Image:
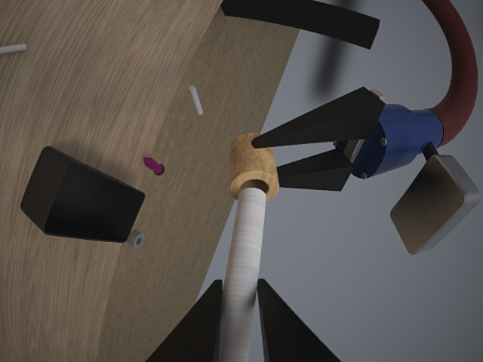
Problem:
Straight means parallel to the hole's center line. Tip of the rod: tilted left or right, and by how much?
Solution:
Right by 9°
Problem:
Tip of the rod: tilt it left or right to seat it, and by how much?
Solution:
Left by 9°
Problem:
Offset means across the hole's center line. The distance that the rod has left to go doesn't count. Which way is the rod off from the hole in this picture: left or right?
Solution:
left
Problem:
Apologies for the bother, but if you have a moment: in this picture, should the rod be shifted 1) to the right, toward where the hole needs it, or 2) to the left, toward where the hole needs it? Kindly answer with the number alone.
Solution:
1
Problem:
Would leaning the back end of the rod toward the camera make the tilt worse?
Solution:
No
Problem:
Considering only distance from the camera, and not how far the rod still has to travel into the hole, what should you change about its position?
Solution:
Move it closer to the camera
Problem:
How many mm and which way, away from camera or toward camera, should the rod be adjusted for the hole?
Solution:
1.3 mm toward the camera.
